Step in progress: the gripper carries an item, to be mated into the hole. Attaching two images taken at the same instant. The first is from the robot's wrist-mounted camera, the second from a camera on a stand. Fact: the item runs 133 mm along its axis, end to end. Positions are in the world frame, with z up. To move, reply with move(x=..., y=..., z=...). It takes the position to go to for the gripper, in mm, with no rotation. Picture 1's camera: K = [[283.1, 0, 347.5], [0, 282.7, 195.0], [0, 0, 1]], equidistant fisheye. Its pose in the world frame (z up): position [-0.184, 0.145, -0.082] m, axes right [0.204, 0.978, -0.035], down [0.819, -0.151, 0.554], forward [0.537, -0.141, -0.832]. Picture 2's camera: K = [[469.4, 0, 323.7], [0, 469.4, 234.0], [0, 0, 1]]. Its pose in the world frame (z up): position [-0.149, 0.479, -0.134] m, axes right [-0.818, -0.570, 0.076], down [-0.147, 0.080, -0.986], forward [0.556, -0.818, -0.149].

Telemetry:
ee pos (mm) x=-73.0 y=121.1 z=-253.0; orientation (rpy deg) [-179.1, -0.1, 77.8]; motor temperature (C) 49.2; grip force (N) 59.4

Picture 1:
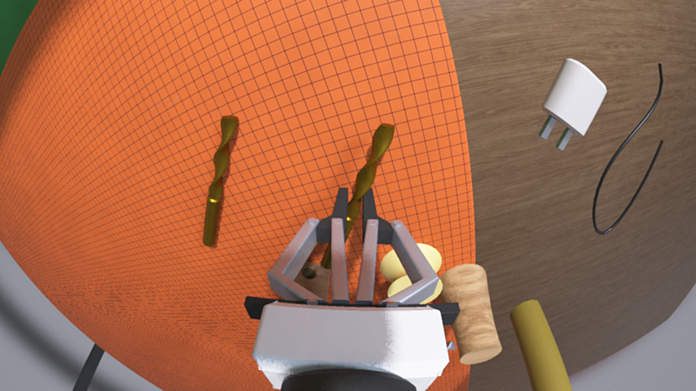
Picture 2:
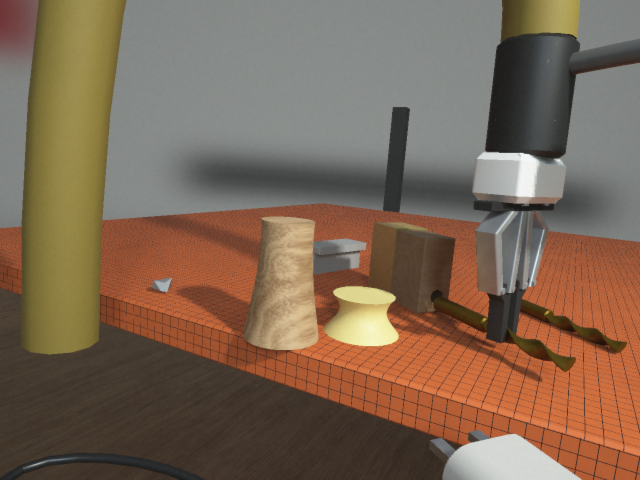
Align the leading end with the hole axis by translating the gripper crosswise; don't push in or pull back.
move(x=-79.4, y=110.3, z=-253.7)

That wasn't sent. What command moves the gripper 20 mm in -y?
move(x=-73.0, y=101.1, z=-253.0)
